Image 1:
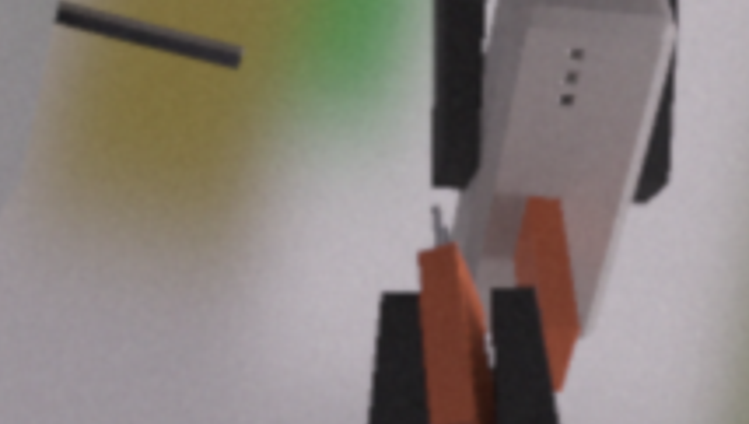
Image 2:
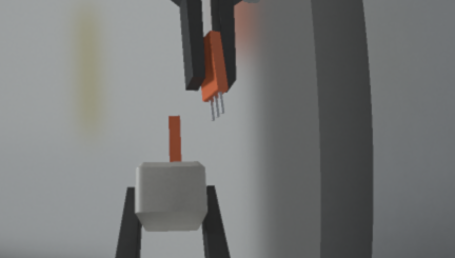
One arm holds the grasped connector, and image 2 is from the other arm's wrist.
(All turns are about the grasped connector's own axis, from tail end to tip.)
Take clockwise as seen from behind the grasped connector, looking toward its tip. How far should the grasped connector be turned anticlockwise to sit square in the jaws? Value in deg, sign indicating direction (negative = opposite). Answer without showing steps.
-15

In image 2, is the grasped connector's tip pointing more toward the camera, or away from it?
Toward

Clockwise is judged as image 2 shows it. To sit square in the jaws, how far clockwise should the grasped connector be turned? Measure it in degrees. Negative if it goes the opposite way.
-15
